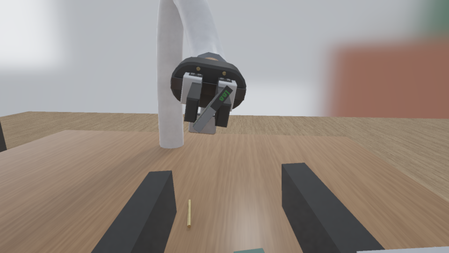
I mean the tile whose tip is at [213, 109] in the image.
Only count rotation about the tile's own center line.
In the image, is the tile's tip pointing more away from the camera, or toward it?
Toward
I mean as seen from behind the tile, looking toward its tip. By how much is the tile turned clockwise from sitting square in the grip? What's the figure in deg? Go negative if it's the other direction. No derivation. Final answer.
-30
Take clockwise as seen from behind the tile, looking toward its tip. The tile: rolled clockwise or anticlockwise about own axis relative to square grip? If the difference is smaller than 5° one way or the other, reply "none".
Anticlockwise
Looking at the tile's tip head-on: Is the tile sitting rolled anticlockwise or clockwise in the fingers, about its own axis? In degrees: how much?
Clockwise, 30°
